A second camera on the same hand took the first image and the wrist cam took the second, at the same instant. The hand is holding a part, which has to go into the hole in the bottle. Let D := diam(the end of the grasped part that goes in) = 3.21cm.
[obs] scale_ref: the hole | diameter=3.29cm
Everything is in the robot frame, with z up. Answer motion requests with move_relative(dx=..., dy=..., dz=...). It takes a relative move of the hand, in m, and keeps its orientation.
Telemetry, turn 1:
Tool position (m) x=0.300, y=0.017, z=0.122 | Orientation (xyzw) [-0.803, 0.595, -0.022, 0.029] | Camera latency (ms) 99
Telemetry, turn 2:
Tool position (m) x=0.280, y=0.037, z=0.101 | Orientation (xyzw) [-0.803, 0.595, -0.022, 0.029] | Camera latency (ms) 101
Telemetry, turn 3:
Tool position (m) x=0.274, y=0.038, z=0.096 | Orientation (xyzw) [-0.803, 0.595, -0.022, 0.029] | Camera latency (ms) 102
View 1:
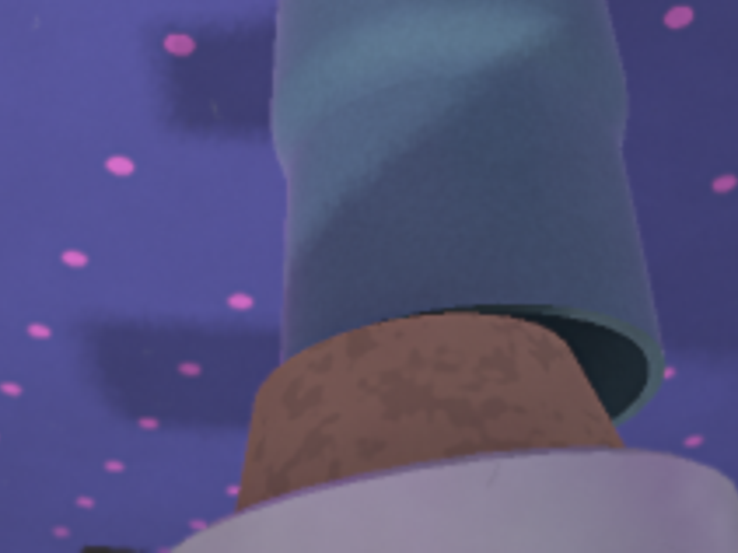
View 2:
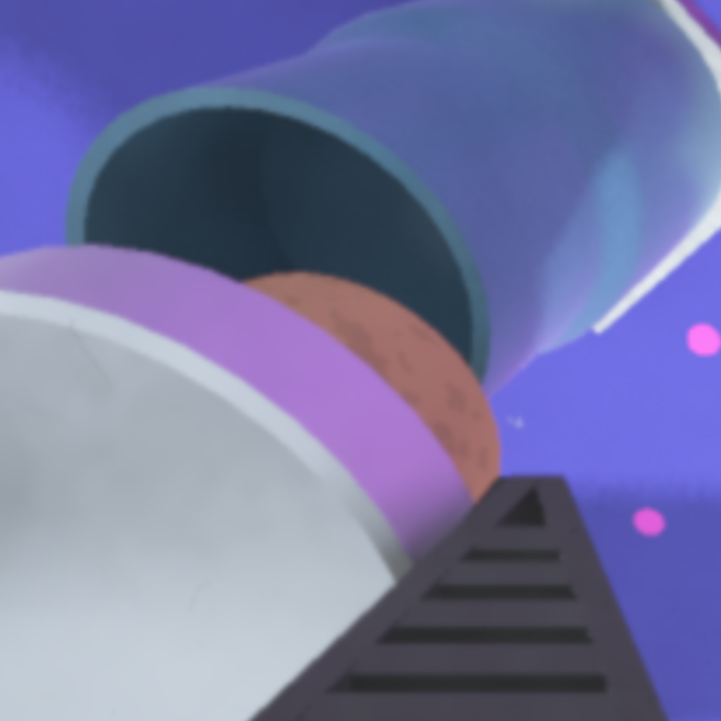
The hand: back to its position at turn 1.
move_relative(dx=0.026, dy=-0.021, dz=0.026)
